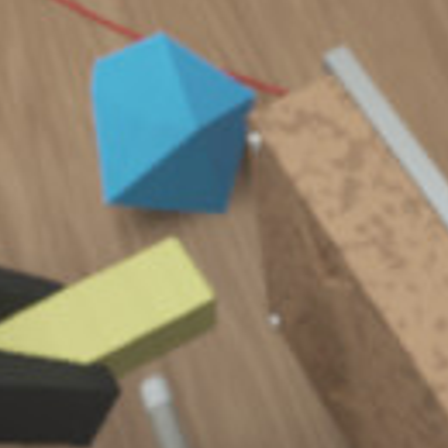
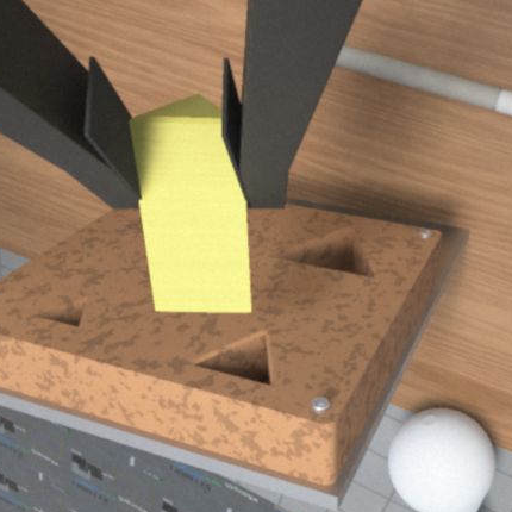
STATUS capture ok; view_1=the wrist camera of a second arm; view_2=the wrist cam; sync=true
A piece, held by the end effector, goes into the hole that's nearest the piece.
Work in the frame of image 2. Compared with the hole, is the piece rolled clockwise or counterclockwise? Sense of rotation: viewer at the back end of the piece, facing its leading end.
counterclockwise
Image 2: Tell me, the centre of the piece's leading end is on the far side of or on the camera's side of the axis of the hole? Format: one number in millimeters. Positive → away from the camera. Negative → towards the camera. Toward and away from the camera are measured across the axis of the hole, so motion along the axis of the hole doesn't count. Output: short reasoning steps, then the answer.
Image 2: leading end at (207, 299), hole at (243, 358)
Image 1: leading end at (203, 286), hole at (321, 255)
Let g be the gap along the axis, d the offset away from image 2's camera, and s the offset to the right in image 2
s ≈ -7.3 mm
In image 2 it looks 14.7 mm out along the axis: 0.8 g + 0.61 d + 0.01 s = 14.7
In image 1 it looks -6.1 mm across the axis (down is positive): 0.83 d - 0.56 s = -6.1
Solving: g = 27.8 mm, d = -12.3 mm
Final answer: -12.3
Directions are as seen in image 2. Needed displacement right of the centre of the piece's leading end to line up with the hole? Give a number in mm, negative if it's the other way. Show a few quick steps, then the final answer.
Leading end at (207, 299), hole at (243, 358)
Gap along the axis ≈ 28.0 mm
Pushed straight in, it lands at (218, 389)
Its miss has a component of 27.6 px left
Scale that way ≈ 3.77 px/mm
Offset = 27.6 / 3.77 = 7.3 mm
Final answer: 7.3
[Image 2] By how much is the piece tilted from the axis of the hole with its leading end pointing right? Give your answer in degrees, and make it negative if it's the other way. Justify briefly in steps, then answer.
Leading end at (207, 299)
30 mm back along its center line: (196, 180)
If it were straight, that would be at (193, 180)
The difference has a component of 2.9 px right
At about 4.81 px/mm, that's 2.9 / 4.81 = 0.6 mm
Its back end leans asin(0.6 / 30) = 1° that way, so its leading end points left
Final answer: -1
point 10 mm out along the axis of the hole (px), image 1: (282, 276)
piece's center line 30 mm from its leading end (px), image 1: (69, 354)
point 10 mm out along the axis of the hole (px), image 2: (240, 328)
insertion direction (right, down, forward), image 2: [-0.01, 0.83, 0.55]
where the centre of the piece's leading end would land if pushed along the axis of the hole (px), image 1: (319, 224)
